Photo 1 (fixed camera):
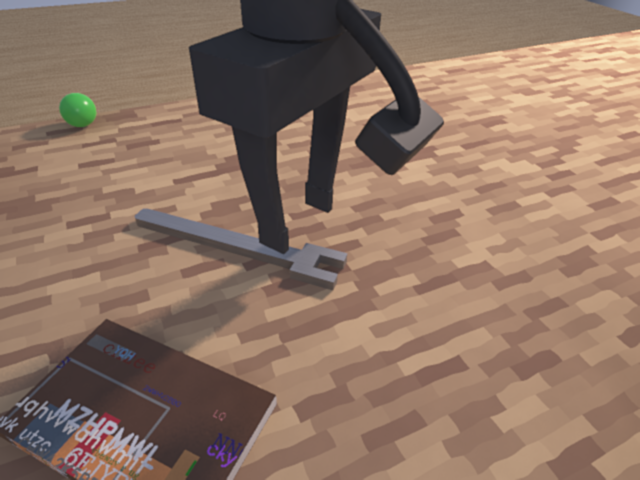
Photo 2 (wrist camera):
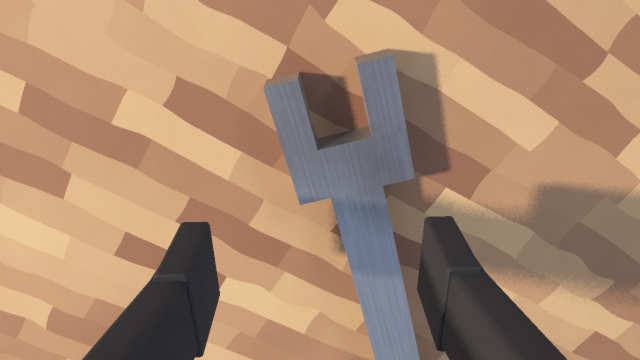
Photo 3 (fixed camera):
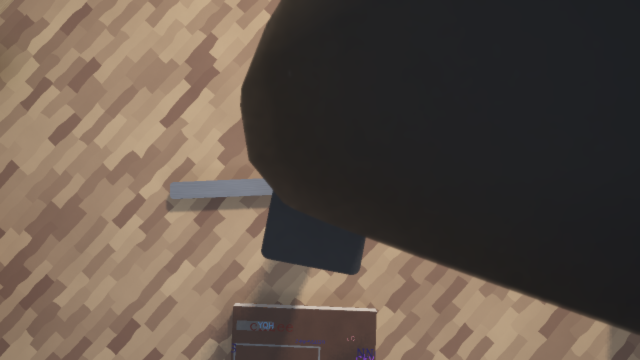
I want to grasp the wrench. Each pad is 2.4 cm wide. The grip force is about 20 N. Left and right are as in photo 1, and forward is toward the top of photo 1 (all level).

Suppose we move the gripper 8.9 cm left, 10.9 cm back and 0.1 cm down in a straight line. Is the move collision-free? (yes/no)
yes
